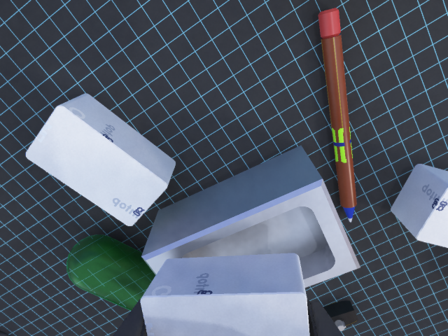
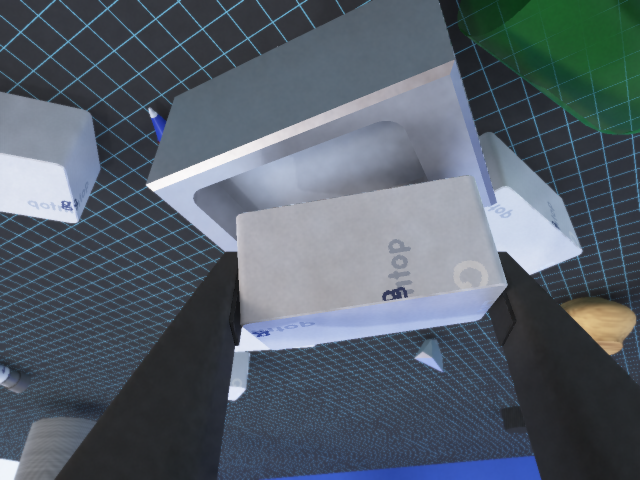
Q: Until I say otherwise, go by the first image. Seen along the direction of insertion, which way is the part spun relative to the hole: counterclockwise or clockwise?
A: It's spun clockwise.
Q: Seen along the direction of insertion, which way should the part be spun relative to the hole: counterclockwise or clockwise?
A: It should be spun counterclockwise.
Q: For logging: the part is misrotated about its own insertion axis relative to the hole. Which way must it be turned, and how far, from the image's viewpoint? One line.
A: counterclockwise 19 degrees
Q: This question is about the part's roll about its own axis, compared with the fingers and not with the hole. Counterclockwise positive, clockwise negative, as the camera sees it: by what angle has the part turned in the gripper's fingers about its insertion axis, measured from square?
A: 7°
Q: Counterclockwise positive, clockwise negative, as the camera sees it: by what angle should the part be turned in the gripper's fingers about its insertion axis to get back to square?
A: -7°
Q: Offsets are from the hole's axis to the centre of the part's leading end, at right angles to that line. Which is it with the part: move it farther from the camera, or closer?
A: Move it closer to the camera, 3.6 mm.
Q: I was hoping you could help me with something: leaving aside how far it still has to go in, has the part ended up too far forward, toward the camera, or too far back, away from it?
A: back
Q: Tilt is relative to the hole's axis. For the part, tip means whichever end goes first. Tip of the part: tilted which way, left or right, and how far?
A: 7° to the right
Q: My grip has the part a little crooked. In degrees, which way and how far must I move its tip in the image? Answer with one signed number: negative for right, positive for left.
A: 7°
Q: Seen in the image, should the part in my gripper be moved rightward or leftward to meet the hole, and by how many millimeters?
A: Rightward, 11.1 mm
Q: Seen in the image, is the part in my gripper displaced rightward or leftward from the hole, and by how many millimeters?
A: Leftward, 11.1 mm
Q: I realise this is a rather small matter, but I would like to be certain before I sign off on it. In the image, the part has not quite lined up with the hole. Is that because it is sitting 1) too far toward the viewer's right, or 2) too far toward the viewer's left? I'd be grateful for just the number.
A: 2
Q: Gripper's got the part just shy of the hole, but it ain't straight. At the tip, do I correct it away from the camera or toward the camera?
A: Toward
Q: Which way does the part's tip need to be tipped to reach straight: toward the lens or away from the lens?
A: Toward the lens, by 12°.
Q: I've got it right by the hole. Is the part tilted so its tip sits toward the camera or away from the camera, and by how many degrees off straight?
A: Tip away from the camera, 12°
